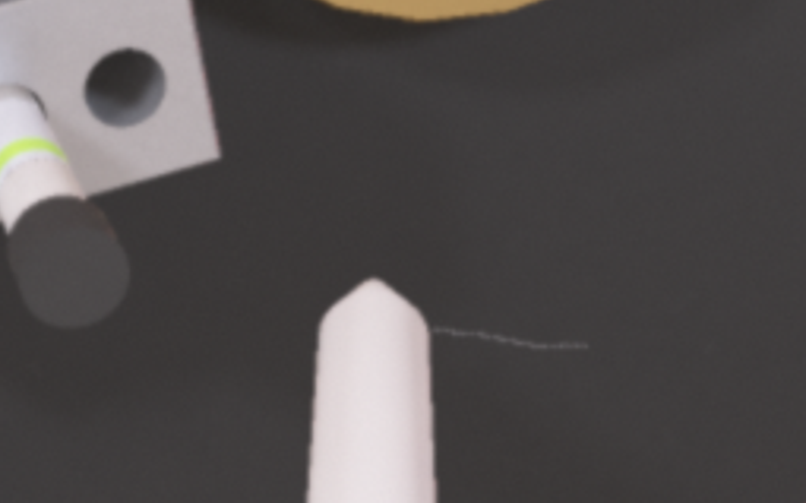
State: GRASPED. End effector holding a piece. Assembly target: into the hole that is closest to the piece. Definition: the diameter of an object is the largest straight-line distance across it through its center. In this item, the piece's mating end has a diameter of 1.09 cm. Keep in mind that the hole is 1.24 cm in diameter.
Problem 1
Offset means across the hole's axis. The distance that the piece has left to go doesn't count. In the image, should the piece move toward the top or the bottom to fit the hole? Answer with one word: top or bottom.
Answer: top
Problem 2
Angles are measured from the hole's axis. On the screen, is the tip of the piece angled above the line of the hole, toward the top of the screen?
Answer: Yes
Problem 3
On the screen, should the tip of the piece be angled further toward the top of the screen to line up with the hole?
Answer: No
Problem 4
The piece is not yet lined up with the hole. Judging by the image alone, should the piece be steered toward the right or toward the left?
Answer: Toward the left
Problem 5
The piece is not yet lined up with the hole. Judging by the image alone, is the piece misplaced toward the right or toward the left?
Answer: Toward the right
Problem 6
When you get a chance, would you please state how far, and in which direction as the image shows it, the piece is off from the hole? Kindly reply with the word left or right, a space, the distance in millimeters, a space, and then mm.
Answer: right 13.3 mm
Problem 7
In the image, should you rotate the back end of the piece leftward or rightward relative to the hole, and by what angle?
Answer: Rightward, 20°
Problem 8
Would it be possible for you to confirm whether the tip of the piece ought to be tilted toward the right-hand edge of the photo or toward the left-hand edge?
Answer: It ought to be tilted toward the left-hand edge.
